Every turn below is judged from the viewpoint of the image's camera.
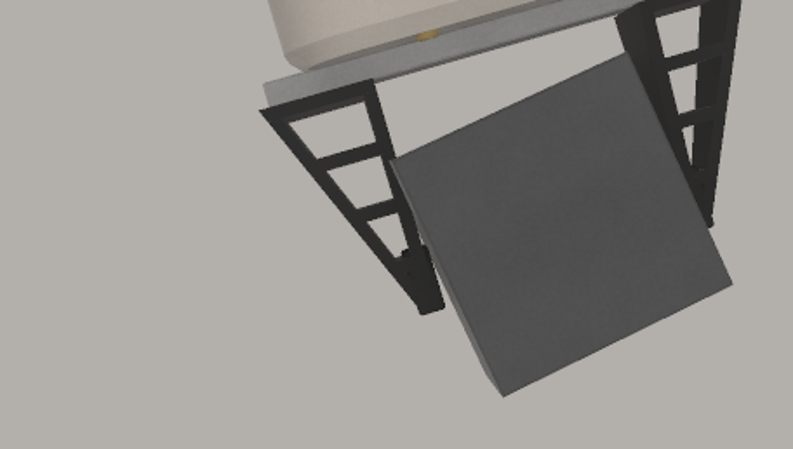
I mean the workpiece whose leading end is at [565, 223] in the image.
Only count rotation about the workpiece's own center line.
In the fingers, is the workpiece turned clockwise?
no
